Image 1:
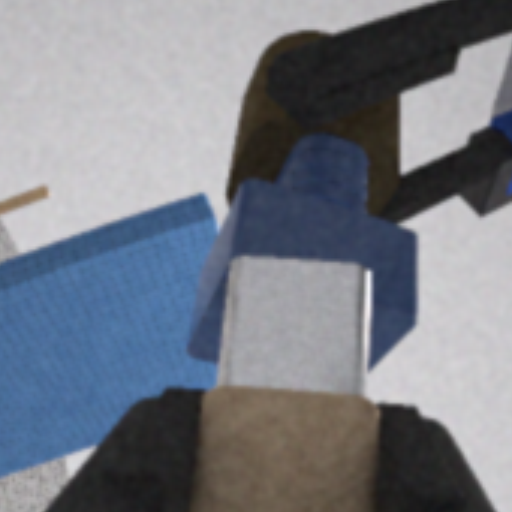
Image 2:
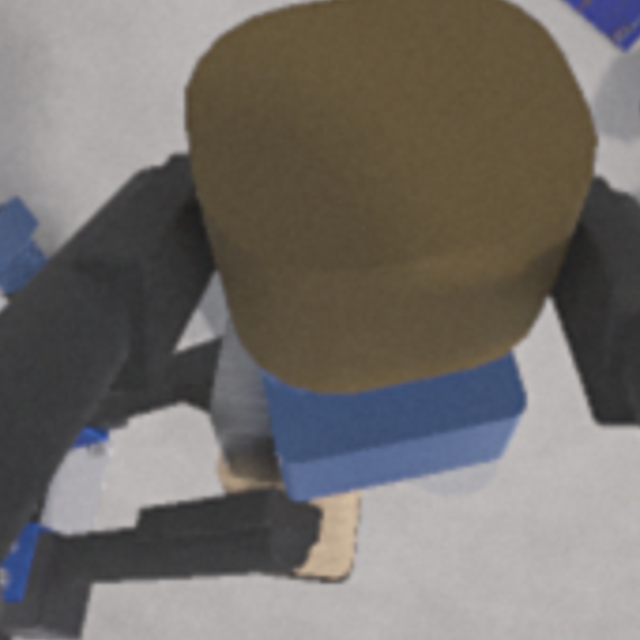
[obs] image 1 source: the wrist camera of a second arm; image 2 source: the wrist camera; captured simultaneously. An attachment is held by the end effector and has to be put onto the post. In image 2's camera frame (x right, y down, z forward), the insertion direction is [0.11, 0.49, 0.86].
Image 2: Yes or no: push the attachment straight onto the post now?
No. Swing the attachment's back end 2° away from the viewer, pivoting on its leading end. Turn it 19° clockwise, as seen from its back end. Move the attachment 1.27 cm to the left and 0.18 cm away from the viewer. Then push it straight on.
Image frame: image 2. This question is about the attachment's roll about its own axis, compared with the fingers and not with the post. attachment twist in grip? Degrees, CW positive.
-16°
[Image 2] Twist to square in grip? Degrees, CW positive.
+16°
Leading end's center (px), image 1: [294, 338]
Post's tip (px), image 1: [297, 299]
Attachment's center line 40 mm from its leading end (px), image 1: [312, 163]
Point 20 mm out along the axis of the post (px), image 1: [303, 198]
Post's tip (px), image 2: [285, 373]
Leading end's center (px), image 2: [375, 378]
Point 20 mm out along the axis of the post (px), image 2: [275, 303]
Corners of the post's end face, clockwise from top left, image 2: [229, 307], [360, 319], [345, 444], [206, 428]
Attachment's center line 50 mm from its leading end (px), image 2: [386, 172]
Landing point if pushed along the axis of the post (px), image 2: [375, 381]
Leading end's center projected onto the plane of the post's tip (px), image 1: [294, 343]
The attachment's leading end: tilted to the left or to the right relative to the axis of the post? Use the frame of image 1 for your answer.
Left
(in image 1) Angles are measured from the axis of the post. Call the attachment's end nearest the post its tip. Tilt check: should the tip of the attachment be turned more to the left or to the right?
right
